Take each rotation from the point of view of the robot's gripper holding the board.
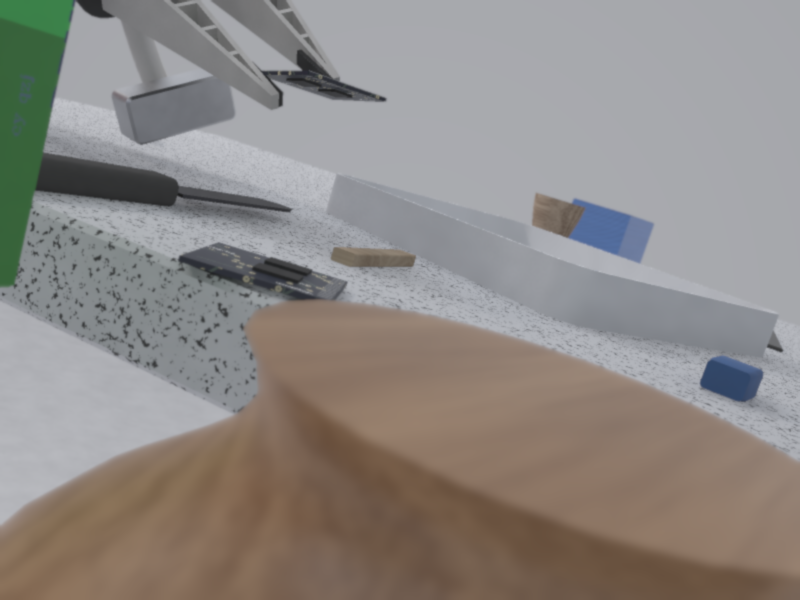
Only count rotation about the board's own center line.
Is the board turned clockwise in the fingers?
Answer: no
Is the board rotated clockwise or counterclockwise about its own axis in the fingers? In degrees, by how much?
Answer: 29.1° counterclockwise
